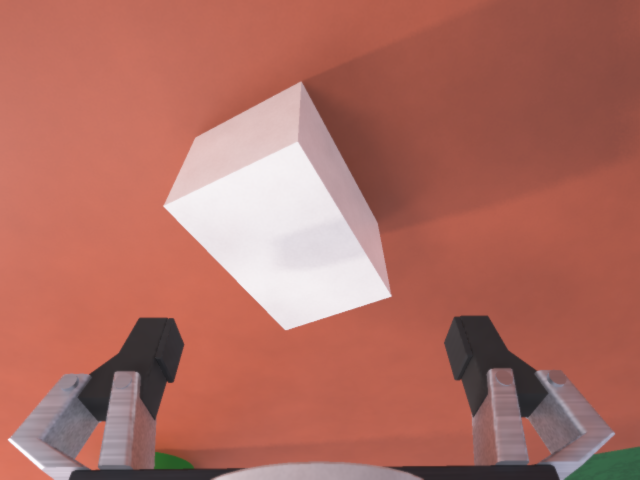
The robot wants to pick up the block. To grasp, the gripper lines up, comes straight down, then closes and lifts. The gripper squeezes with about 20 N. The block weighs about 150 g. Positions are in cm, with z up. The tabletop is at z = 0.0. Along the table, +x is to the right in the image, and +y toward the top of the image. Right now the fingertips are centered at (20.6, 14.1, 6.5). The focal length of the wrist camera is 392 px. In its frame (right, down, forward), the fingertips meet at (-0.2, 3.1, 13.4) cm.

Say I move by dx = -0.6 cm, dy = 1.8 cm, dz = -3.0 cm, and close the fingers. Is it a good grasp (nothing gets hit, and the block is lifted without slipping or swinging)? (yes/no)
yes

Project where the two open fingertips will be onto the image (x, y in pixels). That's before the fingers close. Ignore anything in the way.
(171, 232) and (421, 231)

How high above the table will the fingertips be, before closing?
3.4 cm
